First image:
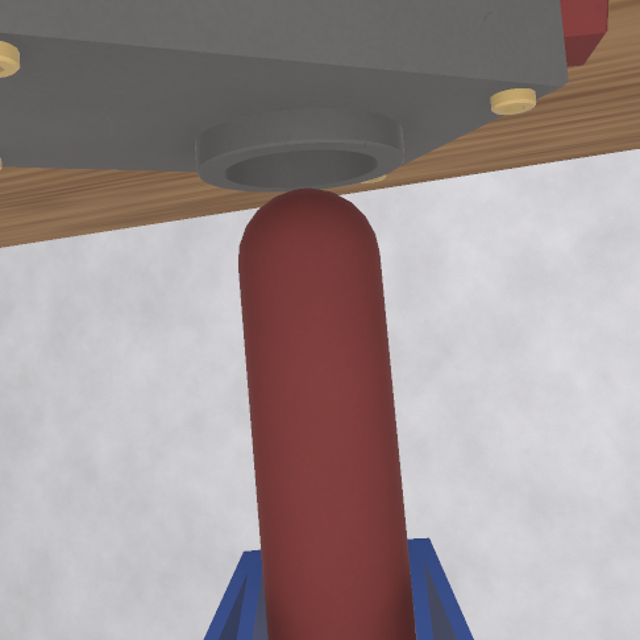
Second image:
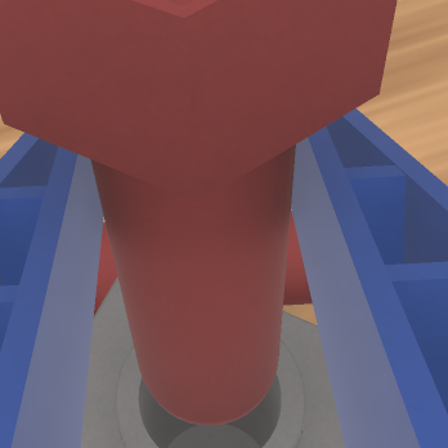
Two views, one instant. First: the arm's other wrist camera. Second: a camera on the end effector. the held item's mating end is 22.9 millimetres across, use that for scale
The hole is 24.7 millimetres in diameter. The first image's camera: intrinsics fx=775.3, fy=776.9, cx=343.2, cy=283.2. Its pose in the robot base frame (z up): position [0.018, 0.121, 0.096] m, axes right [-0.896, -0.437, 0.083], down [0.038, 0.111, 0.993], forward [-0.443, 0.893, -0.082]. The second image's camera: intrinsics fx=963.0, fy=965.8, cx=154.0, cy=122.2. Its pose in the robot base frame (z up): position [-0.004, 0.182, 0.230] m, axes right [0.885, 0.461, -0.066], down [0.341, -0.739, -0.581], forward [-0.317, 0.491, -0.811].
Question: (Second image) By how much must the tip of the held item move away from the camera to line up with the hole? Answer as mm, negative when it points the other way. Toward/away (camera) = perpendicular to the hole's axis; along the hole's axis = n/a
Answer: -2.3
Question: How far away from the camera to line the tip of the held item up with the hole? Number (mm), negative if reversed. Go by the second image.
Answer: -2.3
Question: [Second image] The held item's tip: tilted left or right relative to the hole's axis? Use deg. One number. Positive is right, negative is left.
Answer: 0.4
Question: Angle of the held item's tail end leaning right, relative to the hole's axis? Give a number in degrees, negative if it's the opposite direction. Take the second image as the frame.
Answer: -0.4
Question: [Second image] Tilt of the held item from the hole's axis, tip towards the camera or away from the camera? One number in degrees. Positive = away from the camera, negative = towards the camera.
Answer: 0.0
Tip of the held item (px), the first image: (303, 191)
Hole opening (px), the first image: (301, 170)
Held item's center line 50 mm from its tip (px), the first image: (330, 504)
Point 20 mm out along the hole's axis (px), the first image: (311, 294)
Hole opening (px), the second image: (209, 396)
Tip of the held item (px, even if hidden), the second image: (209, 377)
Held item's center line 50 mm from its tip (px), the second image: (199, 235)
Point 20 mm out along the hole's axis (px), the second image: (207, 351)
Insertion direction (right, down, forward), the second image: [0.07, 0.58, 0.81]
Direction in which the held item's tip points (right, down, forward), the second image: [0.07, 0.58, 0.81]
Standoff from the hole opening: 2.9 mm
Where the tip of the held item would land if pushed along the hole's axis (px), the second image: (210, 383)
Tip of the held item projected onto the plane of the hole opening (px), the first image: (301, 173)
